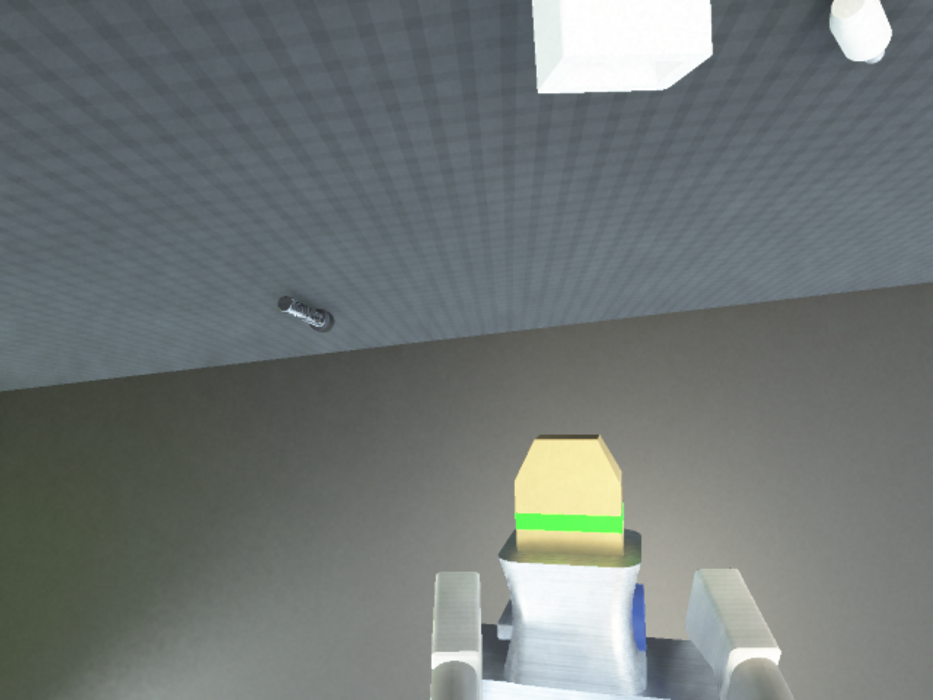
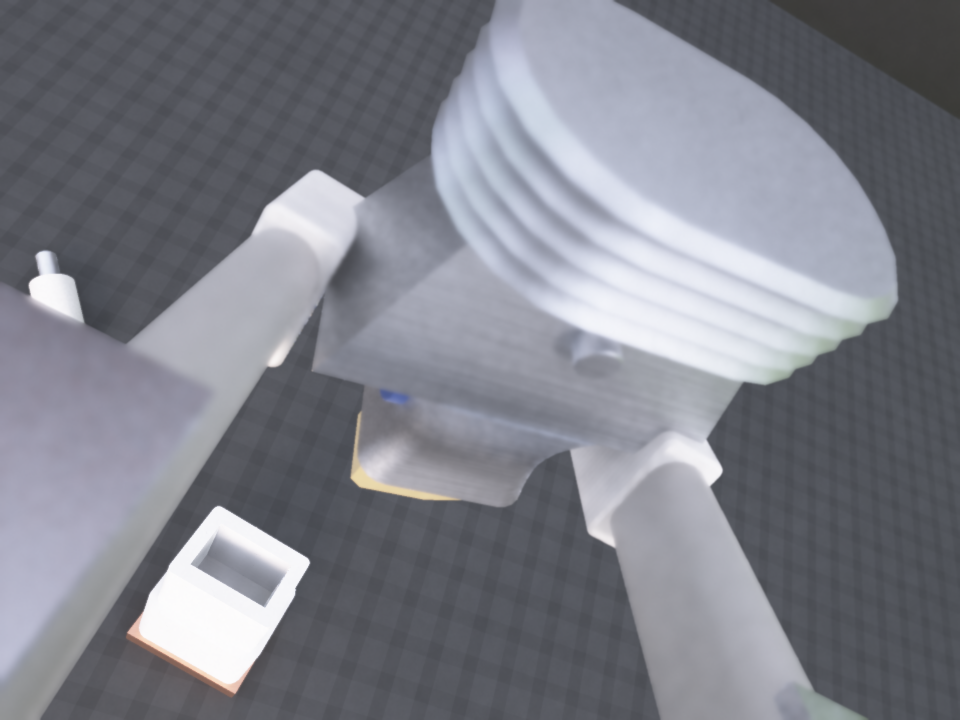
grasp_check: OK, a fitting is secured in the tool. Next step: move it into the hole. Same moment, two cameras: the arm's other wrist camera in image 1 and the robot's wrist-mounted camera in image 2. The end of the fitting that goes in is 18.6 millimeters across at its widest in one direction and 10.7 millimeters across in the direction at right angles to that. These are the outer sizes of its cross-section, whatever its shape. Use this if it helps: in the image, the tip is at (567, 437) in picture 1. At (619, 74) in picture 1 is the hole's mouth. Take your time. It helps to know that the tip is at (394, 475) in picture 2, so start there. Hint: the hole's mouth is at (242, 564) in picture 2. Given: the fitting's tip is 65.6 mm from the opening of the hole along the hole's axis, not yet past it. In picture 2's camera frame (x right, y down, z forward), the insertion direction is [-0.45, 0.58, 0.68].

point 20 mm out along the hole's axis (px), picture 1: (625, 185)
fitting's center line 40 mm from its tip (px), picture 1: (576, 651)
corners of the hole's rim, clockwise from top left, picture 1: (578, 63), (685, 60), (656, 84), (558, 86)
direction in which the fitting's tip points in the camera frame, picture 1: [-0.04, -1.00, 0.00]
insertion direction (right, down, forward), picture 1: [-0.07, -0.99, -0.09]
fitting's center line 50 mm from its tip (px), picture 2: (560, 305)
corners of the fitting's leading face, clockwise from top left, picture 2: (363, 450), (426, 464), (424, 499), (359, 486)
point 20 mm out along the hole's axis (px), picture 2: (262, 530)
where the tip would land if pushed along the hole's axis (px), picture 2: (292, 602)
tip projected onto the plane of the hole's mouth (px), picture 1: (545, 72)
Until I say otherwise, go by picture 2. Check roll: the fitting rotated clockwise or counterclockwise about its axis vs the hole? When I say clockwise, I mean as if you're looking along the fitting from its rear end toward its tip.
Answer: counterclockwise
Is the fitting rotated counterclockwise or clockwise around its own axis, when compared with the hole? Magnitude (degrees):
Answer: counterclockwise, 23°
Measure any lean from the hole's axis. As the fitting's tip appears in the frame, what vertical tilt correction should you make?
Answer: Tip tilted down
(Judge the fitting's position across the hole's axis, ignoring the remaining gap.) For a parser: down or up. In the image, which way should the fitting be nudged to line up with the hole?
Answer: up
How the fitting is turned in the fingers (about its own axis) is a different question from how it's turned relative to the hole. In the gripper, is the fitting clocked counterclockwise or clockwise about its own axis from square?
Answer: counterclockwise
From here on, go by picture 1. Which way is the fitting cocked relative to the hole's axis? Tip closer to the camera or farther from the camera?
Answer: farther
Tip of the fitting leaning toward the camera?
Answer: No
